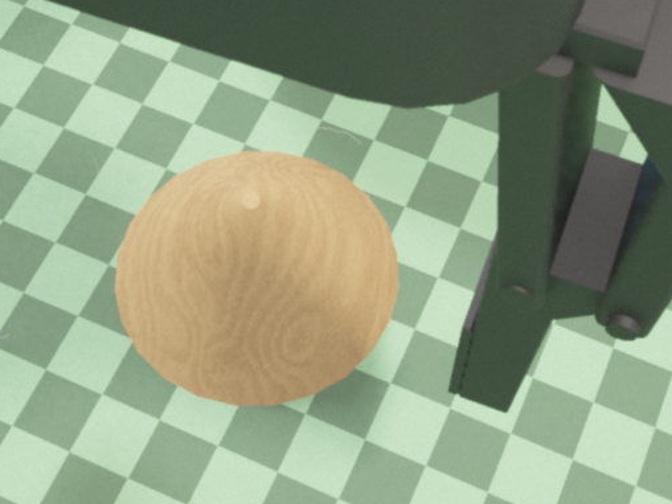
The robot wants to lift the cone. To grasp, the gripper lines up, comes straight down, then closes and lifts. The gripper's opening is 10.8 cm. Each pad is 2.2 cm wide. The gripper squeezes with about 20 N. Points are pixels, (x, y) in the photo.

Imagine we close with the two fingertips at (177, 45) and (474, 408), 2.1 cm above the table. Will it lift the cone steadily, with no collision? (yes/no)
no
